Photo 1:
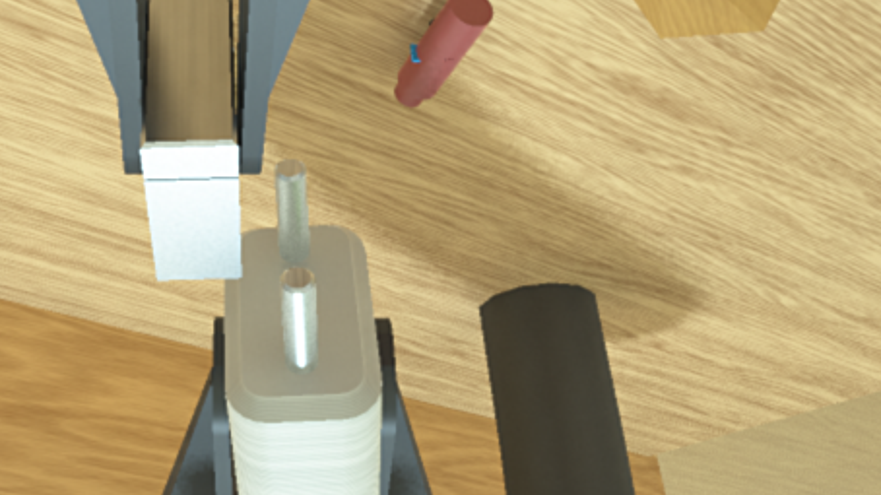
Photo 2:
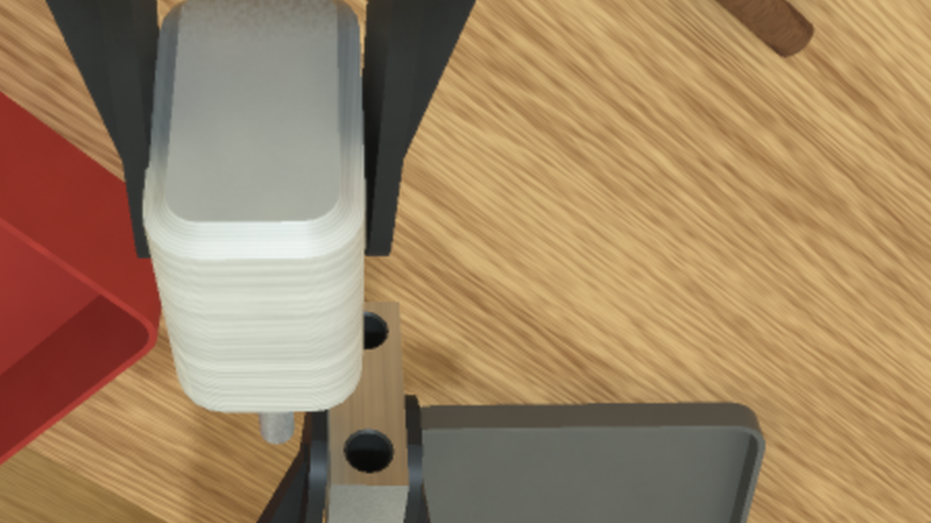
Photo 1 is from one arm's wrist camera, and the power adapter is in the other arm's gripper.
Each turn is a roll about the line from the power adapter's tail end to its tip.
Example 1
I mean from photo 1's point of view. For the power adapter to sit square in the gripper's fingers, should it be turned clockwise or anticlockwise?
clockwise
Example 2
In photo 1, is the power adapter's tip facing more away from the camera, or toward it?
toward
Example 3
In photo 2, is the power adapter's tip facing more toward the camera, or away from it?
away
